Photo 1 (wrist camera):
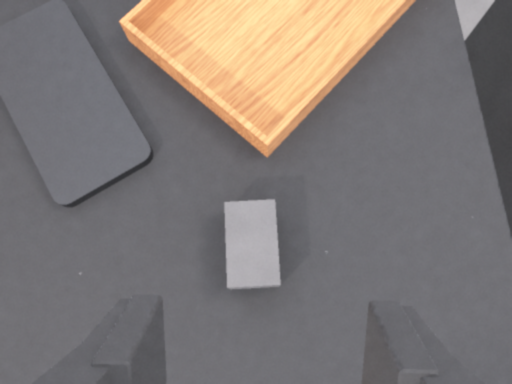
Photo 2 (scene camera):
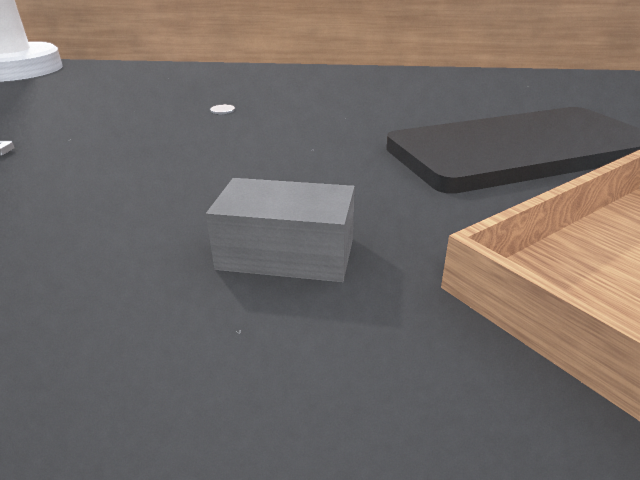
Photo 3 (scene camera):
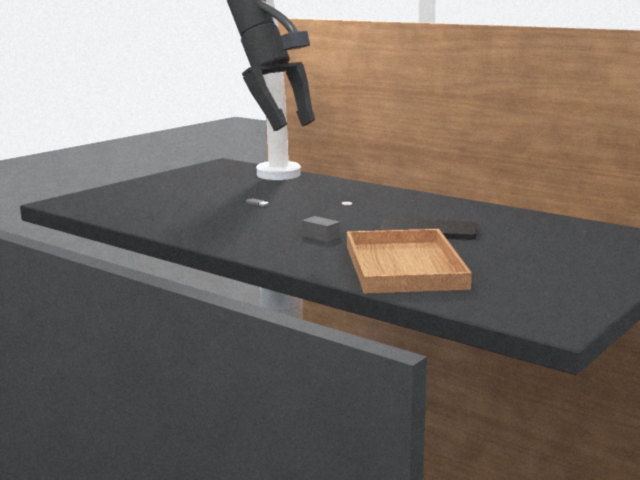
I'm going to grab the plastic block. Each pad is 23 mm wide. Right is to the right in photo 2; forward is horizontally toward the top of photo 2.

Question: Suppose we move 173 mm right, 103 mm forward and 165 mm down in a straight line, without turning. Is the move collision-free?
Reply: No.
